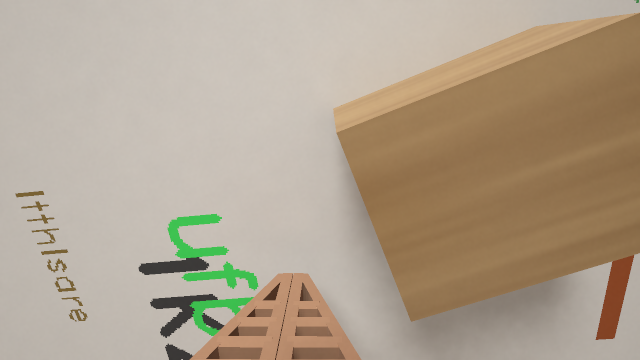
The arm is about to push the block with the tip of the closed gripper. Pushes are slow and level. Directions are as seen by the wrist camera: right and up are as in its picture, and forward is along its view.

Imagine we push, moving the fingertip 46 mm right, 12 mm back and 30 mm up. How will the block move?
It slides, and turns counterclockwise by about 15° (seen from above).

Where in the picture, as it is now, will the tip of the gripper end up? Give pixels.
(462, 186)

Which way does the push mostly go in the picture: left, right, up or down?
right

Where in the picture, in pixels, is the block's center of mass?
(475, 168)

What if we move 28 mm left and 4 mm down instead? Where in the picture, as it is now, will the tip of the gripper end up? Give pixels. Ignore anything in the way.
(200, 297)
